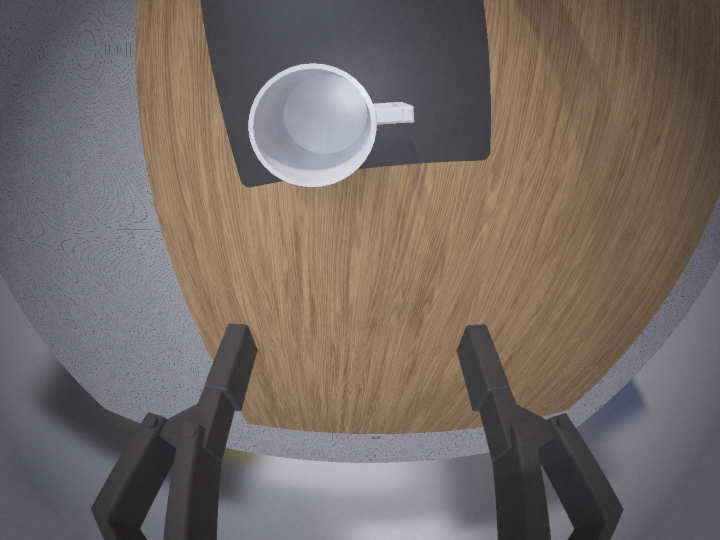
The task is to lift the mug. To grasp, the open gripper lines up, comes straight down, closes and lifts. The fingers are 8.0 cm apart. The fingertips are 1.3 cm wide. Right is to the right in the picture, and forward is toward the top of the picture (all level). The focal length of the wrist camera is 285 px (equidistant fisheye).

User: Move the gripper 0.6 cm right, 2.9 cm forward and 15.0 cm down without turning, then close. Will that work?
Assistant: Yes.

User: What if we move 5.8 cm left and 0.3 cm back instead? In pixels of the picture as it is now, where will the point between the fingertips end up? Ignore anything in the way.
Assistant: (216, 341)

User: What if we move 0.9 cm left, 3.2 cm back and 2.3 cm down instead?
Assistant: (340, 346)
